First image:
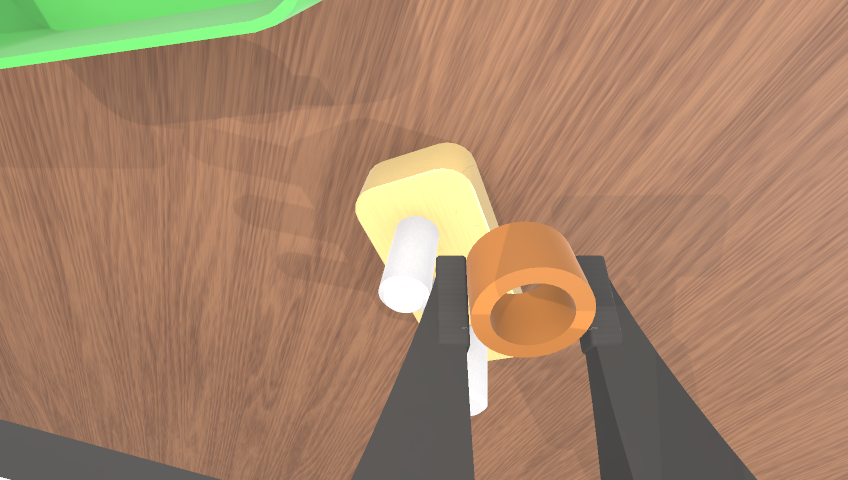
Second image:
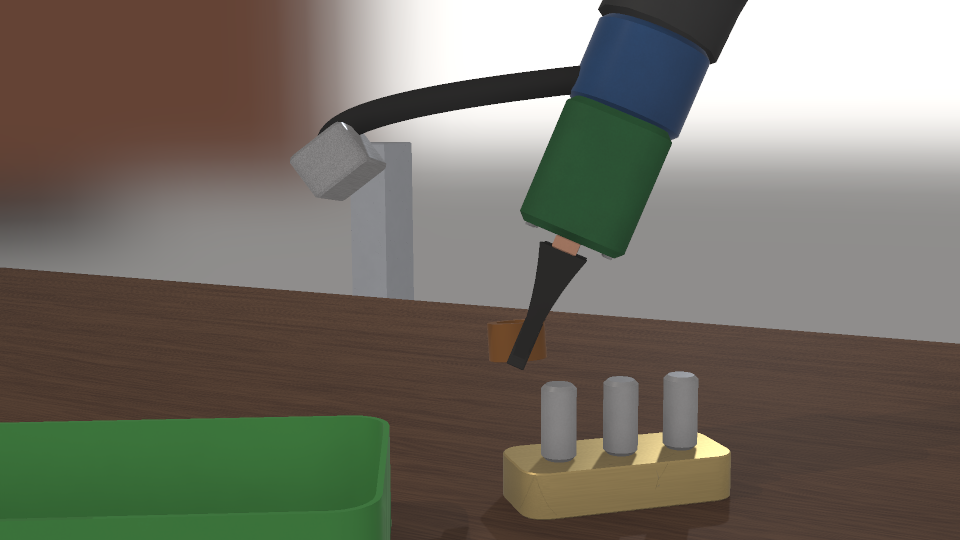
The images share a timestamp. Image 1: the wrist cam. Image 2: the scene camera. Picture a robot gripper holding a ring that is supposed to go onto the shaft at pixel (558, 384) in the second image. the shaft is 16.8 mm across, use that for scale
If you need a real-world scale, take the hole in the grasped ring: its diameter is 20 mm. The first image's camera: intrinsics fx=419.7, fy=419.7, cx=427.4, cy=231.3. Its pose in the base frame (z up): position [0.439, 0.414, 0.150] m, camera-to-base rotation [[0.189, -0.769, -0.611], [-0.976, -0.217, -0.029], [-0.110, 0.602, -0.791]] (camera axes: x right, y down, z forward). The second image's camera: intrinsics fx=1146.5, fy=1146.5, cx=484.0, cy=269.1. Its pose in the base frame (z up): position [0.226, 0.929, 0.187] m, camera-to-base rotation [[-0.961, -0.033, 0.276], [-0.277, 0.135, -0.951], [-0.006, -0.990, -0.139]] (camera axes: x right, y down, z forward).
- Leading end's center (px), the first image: (518, 266)
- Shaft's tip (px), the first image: (403, 299)
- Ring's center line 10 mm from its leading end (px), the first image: (525, 290)
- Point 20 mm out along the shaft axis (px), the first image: (391, 351)
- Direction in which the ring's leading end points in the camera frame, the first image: [0.00, -0.55, 0.84]
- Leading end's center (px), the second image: (518, 359)
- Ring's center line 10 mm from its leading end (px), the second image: (516, 339)
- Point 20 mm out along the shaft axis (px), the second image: (559, 342)
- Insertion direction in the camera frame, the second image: [0.01, 0.99, 0.14]
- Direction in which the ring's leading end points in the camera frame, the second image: [0.06, 1.00, 0.02]
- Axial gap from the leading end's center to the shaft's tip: 4 mm
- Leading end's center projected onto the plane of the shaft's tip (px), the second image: (518, 367)
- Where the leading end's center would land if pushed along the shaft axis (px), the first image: (517, 255)
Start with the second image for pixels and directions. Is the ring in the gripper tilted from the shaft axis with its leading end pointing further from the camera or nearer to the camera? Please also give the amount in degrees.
6° nearer
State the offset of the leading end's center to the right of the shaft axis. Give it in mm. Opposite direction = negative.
-20
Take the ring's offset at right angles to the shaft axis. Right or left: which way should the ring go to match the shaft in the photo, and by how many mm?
Right, 20 mm
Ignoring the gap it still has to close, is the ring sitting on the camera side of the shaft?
No
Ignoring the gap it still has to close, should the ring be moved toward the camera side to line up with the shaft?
Yes
